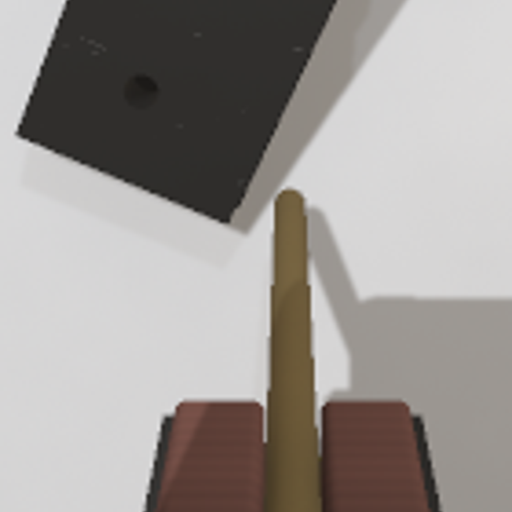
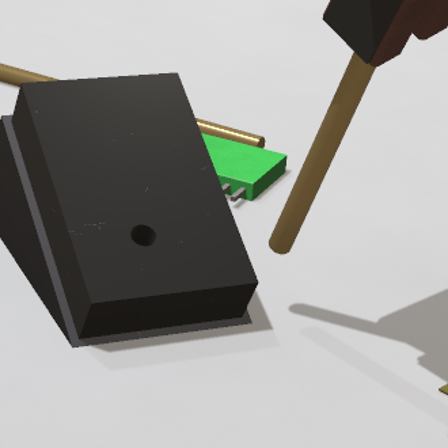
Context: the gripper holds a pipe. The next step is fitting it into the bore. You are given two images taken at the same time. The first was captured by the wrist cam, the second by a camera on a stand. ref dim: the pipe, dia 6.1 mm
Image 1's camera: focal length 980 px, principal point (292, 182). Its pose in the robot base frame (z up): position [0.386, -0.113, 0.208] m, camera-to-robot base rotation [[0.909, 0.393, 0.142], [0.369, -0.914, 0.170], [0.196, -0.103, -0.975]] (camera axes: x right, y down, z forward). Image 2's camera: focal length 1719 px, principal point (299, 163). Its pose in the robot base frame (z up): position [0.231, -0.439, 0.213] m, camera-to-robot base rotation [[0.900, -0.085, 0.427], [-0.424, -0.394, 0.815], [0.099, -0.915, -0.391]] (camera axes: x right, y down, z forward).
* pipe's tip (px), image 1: (289, 203)
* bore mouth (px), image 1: (141, 92)
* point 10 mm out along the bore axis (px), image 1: (132, 106)
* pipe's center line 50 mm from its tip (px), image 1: (291, 322)
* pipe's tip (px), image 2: (279, 244)
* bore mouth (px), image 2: (143, 235)
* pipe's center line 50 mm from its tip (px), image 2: (337, 118)
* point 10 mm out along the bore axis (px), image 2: (152, 211)
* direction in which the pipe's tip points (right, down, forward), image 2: [-0.28, 0.63, 0.72]
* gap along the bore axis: 1.2 mm
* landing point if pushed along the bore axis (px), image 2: (278, 247)
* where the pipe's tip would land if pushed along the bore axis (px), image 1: (290, 201)
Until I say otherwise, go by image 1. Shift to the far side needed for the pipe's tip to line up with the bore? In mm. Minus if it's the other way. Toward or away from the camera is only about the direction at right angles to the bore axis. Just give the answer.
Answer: -14.5
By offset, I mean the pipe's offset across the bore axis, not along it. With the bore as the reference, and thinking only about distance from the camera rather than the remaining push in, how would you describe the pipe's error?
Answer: Further from the camera than the target
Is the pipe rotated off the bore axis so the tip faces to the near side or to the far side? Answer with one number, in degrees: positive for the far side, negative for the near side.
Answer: 1
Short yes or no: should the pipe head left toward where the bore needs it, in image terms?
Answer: Yes
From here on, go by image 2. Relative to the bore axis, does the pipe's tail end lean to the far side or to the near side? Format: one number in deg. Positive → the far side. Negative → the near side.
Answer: 1
